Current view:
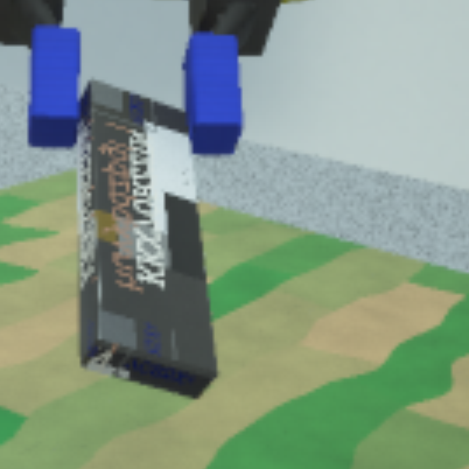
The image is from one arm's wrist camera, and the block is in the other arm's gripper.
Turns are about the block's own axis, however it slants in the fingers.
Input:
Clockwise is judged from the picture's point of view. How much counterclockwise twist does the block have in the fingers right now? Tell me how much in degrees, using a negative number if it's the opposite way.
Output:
-18
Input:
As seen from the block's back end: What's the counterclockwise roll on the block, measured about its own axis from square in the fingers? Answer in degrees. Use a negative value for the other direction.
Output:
18
